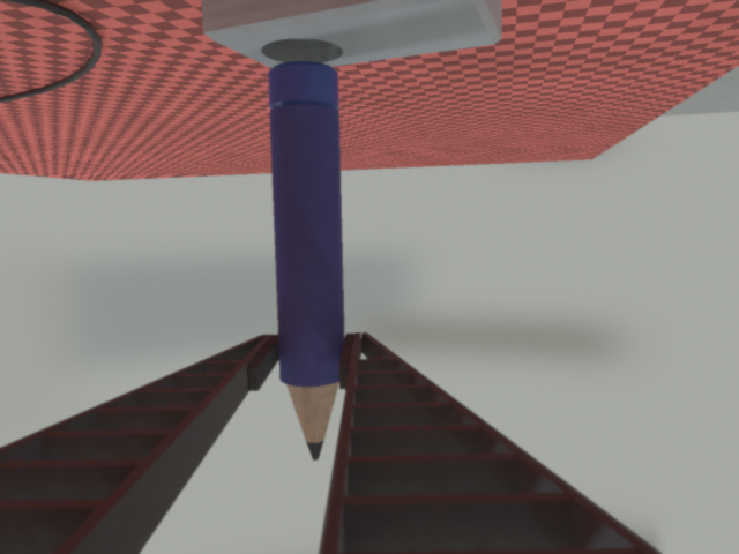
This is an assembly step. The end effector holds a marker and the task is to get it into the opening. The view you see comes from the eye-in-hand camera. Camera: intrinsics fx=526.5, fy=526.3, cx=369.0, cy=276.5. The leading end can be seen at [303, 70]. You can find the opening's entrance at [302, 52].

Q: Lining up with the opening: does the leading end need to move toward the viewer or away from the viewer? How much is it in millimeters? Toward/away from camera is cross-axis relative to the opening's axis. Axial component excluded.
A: toward, 1.0 mm

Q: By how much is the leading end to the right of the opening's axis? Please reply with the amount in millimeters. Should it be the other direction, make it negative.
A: 0.1

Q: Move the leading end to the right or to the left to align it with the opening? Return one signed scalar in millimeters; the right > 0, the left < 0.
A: -0.1
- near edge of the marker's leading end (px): [303, 61]
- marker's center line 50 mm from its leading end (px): [309, 272]
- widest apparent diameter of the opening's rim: 82 px
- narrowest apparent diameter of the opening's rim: 26 px
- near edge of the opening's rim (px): [302, 38]
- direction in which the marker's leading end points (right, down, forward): [-0.02, -0.99, -0.11]
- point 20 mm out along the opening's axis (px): [305, 136]
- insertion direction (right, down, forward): [-0.02, -0.99, -0.11]
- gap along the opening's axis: 4.0 mm
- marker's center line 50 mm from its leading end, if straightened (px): [309, 272]
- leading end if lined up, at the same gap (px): [303, 69]
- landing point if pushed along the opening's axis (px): [302, 53]
